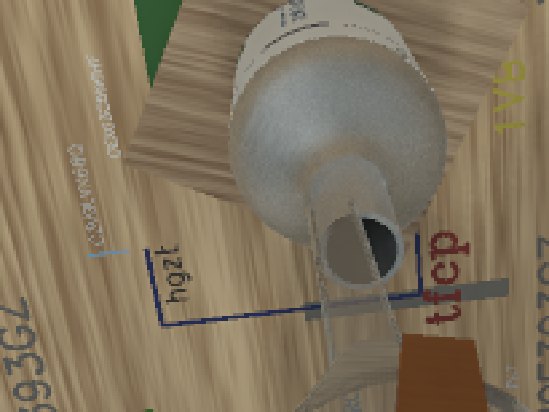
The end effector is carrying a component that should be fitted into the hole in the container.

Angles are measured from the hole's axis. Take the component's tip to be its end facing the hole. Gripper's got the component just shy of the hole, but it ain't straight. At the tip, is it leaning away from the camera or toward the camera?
Toward
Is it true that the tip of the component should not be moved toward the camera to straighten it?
Yes
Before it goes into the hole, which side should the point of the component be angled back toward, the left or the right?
It should be angled back toward the right.
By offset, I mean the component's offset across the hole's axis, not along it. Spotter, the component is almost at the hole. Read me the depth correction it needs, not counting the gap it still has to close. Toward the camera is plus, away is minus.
-10.8 mm
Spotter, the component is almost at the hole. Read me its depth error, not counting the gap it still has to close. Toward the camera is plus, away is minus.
+10.8 mm
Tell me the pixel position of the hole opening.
(361, 251)
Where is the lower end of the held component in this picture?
(331, 210)
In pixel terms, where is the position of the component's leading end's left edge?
(307, 216)
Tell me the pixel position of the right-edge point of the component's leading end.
(356, 205)
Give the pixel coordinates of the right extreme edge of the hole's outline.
(397, 245)
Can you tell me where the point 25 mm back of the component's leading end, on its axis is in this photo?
(349, 282)
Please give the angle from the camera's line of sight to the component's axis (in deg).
32.6
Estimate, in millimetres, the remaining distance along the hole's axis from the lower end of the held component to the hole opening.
1.0 mm
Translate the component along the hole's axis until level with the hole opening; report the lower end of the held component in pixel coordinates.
(331, 209)
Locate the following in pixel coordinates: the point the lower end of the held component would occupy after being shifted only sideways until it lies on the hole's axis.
(362, 253)
